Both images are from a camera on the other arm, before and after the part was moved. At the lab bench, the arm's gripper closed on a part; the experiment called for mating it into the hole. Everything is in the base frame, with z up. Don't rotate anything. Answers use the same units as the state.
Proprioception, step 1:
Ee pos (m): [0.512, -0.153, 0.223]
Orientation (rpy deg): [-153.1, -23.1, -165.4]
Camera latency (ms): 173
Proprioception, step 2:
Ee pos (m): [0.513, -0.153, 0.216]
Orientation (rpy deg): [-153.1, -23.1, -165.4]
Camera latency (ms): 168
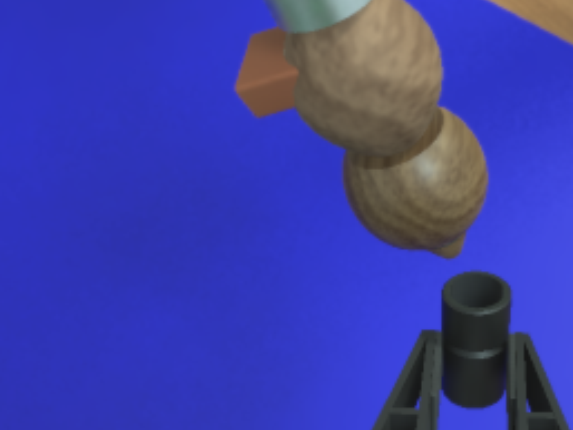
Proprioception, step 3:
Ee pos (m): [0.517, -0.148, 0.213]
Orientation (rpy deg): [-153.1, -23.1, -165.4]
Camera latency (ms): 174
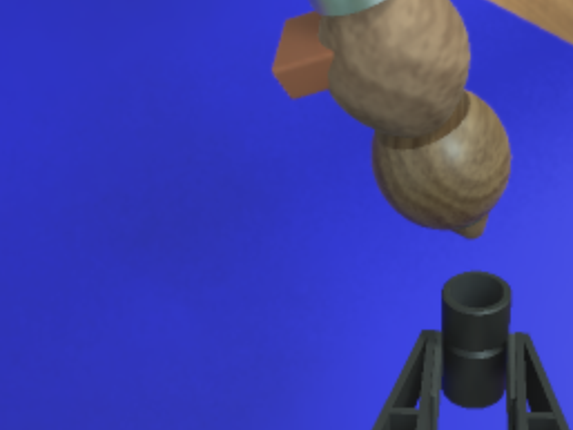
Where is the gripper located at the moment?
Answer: [0.517, -0.148, 0.213]
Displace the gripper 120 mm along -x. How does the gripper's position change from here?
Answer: [-0.120, 0.000, 0.000]
